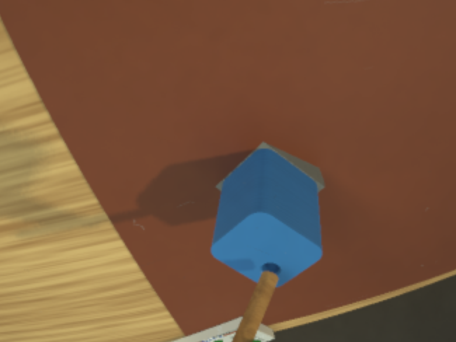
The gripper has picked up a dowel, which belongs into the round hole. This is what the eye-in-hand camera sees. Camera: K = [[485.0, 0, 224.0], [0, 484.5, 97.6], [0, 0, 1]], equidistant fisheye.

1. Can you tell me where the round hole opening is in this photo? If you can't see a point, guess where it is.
[270, 269]

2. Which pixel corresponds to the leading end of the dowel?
[269, 276]

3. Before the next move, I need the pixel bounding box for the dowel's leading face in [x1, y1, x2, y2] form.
[261, 271, 278, 281]

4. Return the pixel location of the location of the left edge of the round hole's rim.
[261, 269]

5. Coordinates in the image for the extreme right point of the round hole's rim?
[279, 270]

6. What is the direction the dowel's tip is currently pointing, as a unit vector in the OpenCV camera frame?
[0.37, -0.55, 0.74]

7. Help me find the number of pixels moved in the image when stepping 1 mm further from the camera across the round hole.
1.5

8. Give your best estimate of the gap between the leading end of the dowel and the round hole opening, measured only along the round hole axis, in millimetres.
7.3

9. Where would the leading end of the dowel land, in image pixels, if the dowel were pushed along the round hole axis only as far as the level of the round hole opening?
[270, 263]

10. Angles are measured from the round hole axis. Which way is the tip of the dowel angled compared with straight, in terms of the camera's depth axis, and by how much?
Toward the camera, 7°

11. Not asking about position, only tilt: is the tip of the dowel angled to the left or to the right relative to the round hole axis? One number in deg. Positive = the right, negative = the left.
16

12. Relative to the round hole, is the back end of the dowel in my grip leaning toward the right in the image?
No

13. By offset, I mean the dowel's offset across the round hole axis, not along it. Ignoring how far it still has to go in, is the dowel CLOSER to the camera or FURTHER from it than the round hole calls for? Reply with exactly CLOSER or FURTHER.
CLOSER

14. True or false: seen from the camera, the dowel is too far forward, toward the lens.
True

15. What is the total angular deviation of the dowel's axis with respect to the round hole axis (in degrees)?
18
